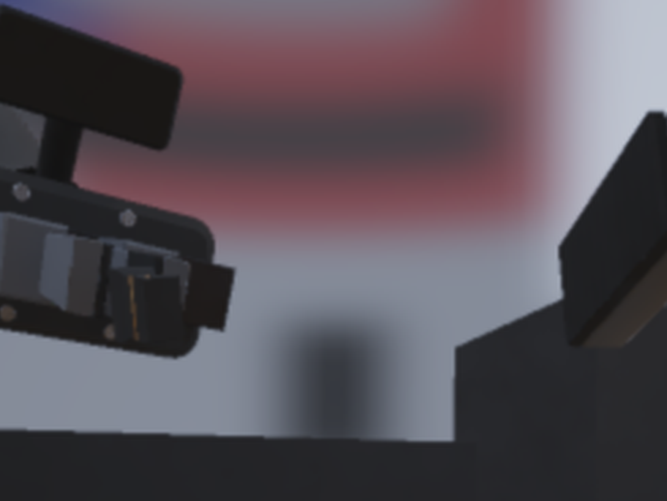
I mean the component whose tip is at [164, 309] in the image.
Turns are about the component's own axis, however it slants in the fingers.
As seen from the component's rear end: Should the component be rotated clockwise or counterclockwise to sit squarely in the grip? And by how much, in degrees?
Counterclockwise, 14°
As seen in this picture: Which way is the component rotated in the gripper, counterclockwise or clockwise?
Counterclockwise
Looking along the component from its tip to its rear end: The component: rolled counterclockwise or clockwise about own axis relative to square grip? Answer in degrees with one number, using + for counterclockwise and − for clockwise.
14
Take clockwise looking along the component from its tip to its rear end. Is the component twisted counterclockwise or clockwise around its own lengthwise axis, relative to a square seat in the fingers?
Counterclockwise
